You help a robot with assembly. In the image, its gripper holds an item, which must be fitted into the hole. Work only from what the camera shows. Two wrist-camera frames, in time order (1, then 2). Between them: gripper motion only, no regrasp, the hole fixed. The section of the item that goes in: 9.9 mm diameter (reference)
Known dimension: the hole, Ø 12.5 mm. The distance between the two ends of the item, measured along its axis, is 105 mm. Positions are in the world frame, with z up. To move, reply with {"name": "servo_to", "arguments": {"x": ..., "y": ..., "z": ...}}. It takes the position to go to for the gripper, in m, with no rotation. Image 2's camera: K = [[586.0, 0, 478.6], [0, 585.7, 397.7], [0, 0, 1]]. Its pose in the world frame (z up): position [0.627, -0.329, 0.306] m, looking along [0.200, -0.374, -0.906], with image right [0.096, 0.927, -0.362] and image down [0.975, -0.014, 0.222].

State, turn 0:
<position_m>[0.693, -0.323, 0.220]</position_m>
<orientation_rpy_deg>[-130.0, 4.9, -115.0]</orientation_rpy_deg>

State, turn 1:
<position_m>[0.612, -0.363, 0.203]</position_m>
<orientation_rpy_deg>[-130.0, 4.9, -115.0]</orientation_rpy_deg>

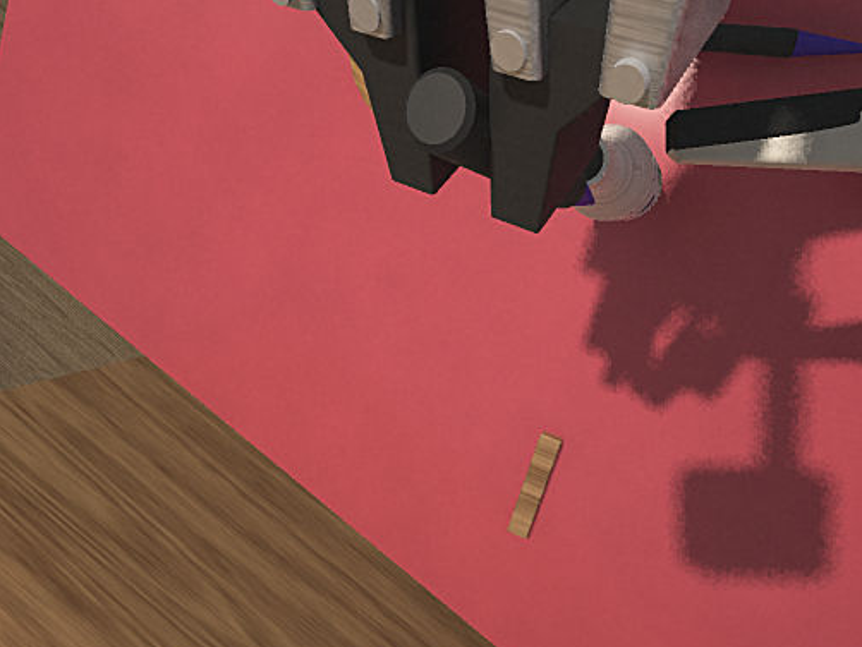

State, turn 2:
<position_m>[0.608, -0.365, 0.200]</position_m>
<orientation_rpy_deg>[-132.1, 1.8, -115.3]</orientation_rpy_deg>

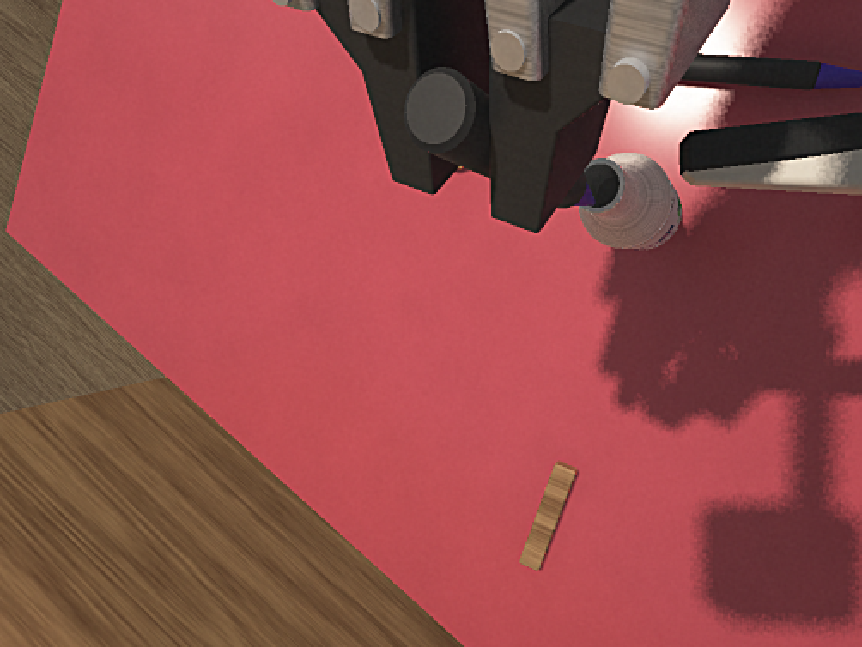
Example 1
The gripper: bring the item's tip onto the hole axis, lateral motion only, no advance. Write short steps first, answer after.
Now at [0.608, -0.365, 0.200]
Move by [-0.004, 0.002, 0.000]
x: 0.608 - 0.004 = 0.604
y: -0.365 + 0.002 = -0.363
z: 0.200 + 0.000 = 0.200
Answer: {"name": "servo_to", "arguments": {"x": 0.604, "y": -0.363, "z": 0.200}}
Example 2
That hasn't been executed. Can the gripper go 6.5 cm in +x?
{"name": "servo_to", "arguments": {"x": 0.673, "y": -0.365, "z": 0.200}}
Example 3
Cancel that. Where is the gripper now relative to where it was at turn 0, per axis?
[-0.085, -0.042, -0.020]
